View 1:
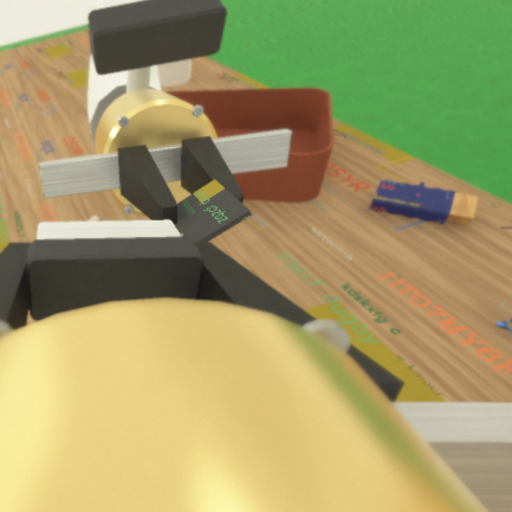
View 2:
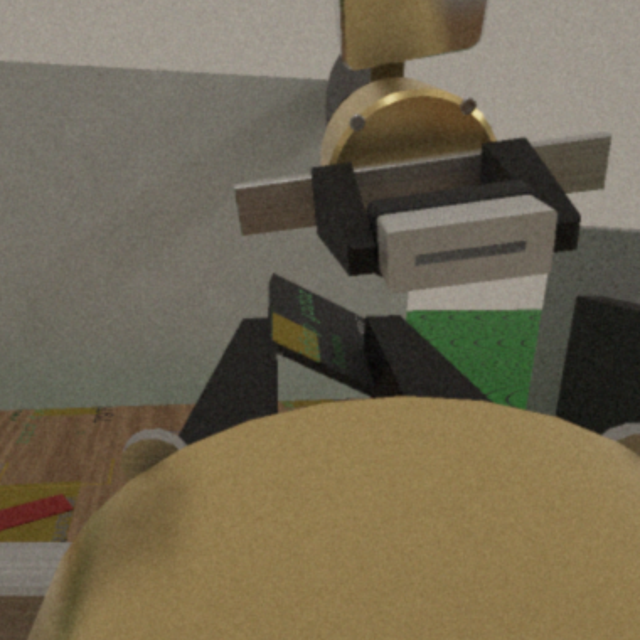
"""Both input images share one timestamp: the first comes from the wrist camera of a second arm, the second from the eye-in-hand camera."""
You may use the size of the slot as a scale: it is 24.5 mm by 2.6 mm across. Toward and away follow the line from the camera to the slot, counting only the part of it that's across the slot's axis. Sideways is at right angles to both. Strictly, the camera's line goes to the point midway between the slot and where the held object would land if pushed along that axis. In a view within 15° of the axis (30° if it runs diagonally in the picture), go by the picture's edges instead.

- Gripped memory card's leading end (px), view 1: (214, 234)
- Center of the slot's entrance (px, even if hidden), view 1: (104, 246)
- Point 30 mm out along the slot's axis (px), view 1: (96, 209)
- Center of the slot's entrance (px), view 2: (470, 253)
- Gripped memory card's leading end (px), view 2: (320, 300)
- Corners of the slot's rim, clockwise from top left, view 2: (415, 255), (526, 240), (525, 251), (415, 266)
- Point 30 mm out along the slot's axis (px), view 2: (519, 307)
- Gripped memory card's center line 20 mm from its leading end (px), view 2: (327, 342)
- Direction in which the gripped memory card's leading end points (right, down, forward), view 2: [0.03, -0.49, 0.87]
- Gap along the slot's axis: 11 mm
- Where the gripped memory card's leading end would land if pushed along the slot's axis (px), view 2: (316, 281)
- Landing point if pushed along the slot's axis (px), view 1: (227, 250)
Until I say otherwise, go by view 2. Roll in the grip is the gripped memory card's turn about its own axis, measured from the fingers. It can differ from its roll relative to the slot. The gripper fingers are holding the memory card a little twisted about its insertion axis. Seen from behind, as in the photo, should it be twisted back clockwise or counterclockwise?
Counterclockwise
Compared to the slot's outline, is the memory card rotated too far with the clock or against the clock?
with
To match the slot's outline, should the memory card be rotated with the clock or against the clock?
against
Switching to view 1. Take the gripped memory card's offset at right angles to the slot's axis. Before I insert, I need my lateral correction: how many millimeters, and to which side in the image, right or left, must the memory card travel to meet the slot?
29 mm, left
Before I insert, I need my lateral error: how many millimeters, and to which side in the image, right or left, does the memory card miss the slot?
29 mm, right
